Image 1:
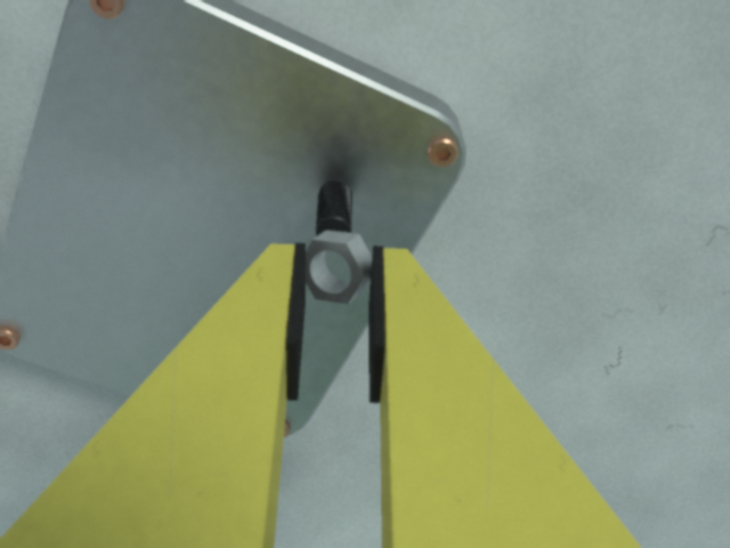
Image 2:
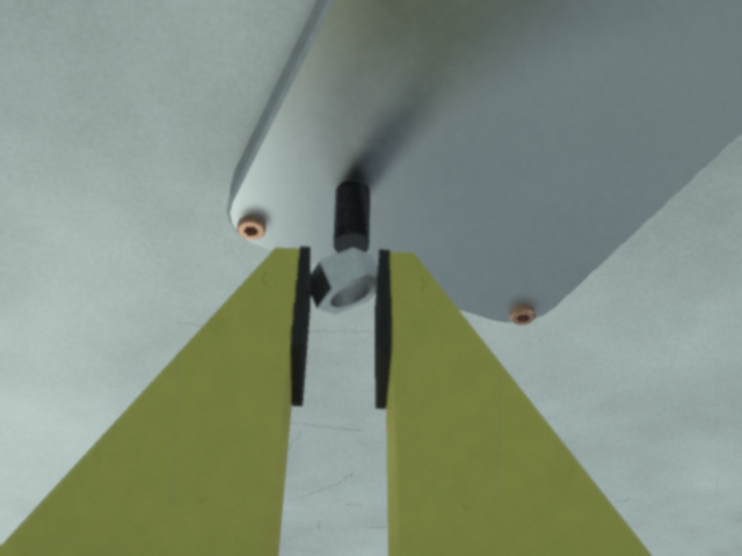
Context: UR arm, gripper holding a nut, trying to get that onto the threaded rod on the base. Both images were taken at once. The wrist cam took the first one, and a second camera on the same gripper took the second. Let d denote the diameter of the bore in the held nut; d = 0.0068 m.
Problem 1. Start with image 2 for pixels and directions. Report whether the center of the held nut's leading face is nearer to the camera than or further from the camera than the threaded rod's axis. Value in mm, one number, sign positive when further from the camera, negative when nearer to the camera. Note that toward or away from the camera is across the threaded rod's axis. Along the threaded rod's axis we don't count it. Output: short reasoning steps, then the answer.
Image 2: leading end at (338, 267), threaded rod at (351, 246)
Image 1: leading end at (344, 261), threaded rod at (333, 232)
Let g be the gap along the axis, d the offset away from image 2's camera, and s the offset to the right in image 2
s ≈ -1.9 mm
In image 2 it looks 3.3 mm out along the axis: 0.74 g + 0.67 d + 0.01 s = 3.3
In image 1 it looks 4.3 mm out along the axis: 0.53 g - 0.85 d + 0.01 s = 4.3
Solving: g = 5.8 mm, d = -1.5 mm
Final answer: -1.5
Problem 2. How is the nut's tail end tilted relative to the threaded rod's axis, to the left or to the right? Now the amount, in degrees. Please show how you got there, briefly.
Leading end at (338, 267)
10 mm back along its center line: (363, 322)
If it were straight, that would be at (336, 319)
The difference has a component of 28.0 px to the right
At about 6.84 px/mm, that's 28.0 / 6.84 = 4.1 mm
Its tail end leans asin(4.1 / 10) = 24° that way, so its leading end points to the left
Final answer: 24° right
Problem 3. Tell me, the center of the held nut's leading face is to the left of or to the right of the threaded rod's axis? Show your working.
Leading end at (338, 267), threaded rod at (351, 246)
Gap along the axis ≈ 5.8 mm
Pushed straight on, it lands at (339, 239)
Its miss has a component of 12.1 px to the left
Scale that way ≈ 6.34 px/mm
Offset = 12.1 / 6.34 = 1.9 mm
Final answer: Left
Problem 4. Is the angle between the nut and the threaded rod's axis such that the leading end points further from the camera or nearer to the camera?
Nearer
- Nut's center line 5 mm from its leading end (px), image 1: (330, 271)
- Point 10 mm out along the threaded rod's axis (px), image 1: (331, 268)
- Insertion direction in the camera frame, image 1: [-0.01, -0.57, 0.82]
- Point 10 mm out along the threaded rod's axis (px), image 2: (349, 295)
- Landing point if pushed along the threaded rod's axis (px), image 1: (345, 241)
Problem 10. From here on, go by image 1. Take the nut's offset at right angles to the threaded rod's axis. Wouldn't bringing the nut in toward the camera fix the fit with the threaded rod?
Yes
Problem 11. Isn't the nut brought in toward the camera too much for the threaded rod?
No
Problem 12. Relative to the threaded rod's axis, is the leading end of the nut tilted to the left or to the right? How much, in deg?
24° right
